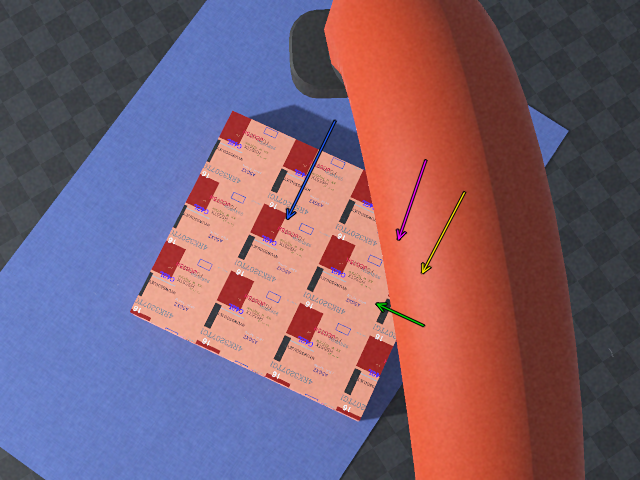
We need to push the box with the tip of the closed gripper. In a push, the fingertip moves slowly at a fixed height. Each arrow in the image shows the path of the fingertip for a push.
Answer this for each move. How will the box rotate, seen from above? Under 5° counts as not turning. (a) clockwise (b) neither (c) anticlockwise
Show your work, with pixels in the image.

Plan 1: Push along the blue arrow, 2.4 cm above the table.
Center of mass: [294, 263]
Path: [334, 121] to [287, 218]
Looking along the push, its line passes 2.1 cm right of the center of mass.
Pushing on the right turns it counterclockwise.
Answer: c
